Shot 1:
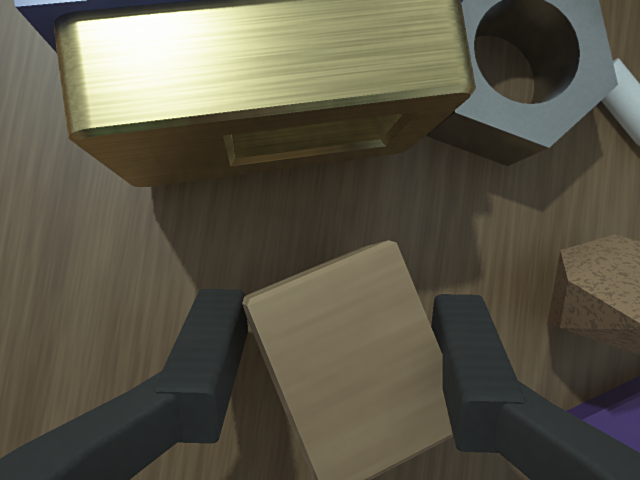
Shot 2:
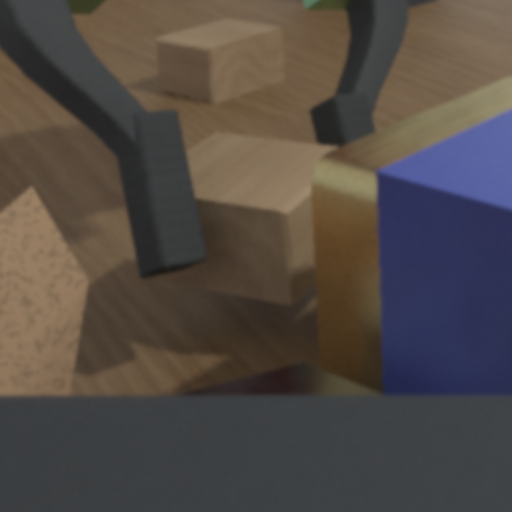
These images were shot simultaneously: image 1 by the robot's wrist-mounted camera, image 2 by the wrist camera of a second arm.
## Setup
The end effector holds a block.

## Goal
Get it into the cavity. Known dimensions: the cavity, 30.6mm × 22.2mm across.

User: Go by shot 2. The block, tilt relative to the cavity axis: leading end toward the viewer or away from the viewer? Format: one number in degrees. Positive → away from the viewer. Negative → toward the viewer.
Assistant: 11.1

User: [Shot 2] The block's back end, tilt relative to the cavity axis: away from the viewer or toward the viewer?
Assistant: Toward

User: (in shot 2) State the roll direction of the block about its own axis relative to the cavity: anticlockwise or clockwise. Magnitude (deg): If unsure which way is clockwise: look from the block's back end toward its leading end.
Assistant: Clockwise, 5.0°

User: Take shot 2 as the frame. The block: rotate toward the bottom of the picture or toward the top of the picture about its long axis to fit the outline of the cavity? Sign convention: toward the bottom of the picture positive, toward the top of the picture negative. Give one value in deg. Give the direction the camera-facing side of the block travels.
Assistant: -5.0

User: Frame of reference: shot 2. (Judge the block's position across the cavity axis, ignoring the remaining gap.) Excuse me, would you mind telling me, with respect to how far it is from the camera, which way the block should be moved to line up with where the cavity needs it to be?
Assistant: Nearer the camera

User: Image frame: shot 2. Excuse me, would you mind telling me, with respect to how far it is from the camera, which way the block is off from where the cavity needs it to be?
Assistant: Too far from the camera

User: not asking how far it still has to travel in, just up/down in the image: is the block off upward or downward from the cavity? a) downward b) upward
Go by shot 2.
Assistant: a

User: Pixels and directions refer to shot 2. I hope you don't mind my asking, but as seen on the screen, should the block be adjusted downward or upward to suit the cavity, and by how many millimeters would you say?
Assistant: Upward, 4.1 mm

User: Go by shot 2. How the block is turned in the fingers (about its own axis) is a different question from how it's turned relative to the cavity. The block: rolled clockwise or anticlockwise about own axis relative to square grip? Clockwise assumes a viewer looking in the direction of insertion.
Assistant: Clockwise

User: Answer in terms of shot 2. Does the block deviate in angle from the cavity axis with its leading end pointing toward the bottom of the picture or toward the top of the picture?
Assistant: Up

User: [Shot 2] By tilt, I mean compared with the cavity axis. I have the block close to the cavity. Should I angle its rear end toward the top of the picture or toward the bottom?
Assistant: Top
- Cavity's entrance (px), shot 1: (315, 141)
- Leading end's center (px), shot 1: (311, 270)
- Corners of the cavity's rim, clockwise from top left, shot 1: (230, 136), (410, 114), (381, 145), (236, 164)
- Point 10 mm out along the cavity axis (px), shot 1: (323, 194)
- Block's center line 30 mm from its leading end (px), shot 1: (369, 411)
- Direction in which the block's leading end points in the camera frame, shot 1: [-0.38, -0.93, 0.00]
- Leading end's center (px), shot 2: (328, 224)
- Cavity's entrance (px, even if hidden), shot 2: (403, 227)
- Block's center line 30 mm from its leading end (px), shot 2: (208, 205)
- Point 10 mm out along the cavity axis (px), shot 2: (364, 214)
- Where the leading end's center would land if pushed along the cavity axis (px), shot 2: (416, 254)
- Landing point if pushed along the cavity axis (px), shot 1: (293, 152)
